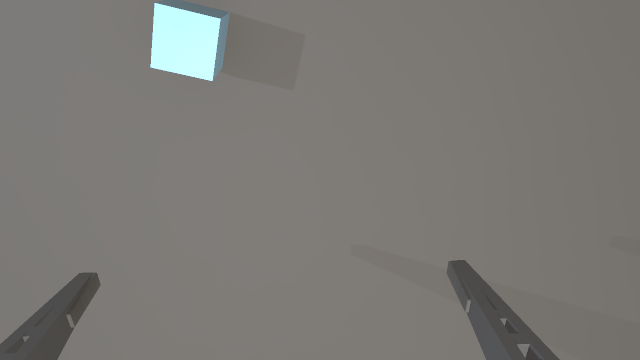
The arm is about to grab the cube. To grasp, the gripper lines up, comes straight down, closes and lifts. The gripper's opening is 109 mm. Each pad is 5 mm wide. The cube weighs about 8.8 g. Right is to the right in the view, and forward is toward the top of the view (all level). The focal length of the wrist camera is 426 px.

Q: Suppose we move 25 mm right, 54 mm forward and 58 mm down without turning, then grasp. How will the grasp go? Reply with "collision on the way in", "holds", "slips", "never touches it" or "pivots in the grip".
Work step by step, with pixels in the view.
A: Open fingertips: (197, 63) and (483, 58)
Their height above the table: 9 mm
Way in: a finger hits the cube at (190, 76).
Answer: collision on the way in

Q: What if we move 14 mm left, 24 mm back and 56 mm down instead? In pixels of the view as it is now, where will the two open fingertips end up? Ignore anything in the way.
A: (132, 239) and (372, 232)

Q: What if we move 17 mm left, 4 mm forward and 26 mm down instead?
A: (80, 224) and (382, 215)
